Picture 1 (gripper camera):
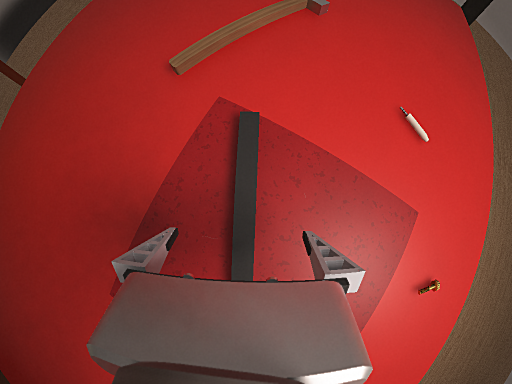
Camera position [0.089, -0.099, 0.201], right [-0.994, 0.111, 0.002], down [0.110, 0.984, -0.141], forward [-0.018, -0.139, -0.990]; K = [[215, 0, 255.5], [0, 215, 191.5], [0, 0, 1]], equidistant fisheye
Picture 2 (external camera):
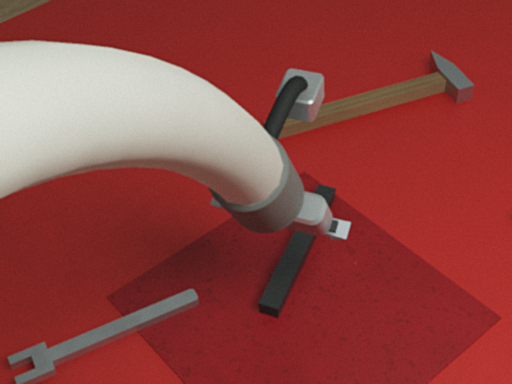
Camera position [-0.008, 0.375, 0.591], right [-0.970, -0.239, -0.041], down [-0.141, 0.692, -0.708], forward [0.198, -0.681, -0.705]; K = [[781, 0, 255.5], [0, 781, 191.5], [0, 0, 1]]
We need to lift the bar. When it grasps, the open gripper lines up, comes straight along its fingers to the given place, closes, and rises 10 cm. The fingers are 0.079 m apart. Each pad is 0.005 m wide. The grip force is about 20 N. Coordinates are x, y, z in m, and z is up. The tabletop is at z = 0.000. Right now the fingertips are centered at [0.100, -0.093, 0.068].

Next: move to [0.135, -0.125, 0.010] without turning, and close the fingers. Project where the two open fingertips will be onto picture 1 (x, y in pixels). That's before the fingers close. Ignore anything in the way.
[163, 197] and [245, 199]

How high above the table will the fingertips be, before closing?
0.010 m

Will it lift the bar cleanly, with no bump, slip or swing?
No.
